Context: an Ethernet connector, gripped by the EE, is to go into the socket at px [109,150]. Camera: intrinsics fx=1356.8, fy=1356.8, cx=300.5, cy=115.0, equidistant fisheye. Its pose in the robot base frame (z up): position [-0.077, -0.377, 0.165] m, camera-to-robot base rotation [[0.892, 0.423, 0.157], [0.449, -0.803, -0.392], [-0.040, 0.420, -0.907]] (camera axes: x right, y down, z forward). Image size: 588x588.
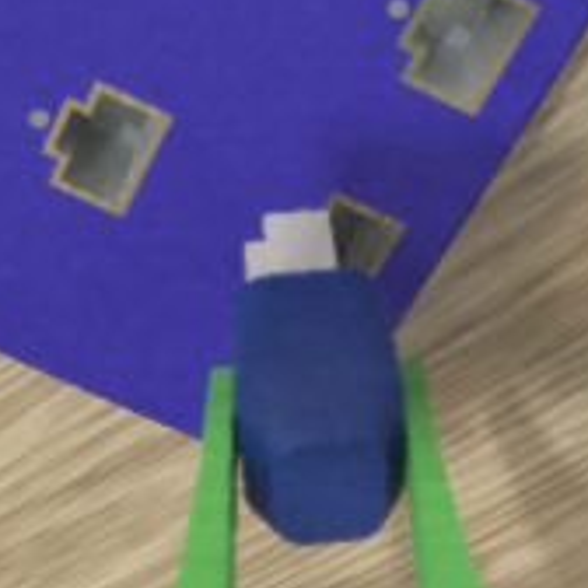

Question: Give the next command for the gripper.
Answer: Swing the Ethernet connector's rear end 7° to the left and 2° nearer to the camera, pivoting on its tip. Turn it 29° clockwise, as seen from its rear end. Shift the Ethernet connector 22.3 mm to the left and 2.5 mm nearer to the camera. Then slide it straight in.

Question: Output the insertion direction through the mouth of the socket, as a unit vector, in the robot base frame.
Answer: [0.00, 0.00, -1.00]

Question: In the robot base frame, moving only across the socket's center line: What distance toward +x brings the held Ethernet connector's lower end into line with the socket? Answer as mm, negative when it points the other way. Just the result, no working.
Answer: -22.3

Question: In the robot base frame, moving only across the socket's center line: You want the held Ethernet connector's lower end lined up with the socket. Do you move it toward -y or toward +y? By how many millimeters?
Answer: 3.0 mm -y

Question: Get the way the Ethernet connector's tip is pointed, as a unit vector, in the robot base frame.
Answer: [-0.13, 0.01, -0.99]

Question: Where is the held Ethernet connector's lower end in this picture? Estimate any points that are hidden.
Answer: x=297, y=257

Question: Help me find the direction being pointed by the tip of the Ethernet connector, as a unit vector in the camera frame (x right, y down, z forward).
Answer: [-0.08, -0.48, 0.87]

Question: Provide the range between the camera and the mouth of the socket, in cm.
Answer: 15.1 cm

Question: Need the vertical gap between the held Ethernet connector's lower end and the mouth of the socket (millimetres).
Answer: 9.7

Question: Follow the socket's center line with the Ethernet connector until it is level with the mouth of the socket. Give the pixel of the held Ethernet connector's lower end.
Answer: x=301, y=212

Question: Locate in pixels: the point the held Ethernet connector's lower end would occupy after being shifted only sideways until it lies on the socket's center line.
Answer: x=94, y=191
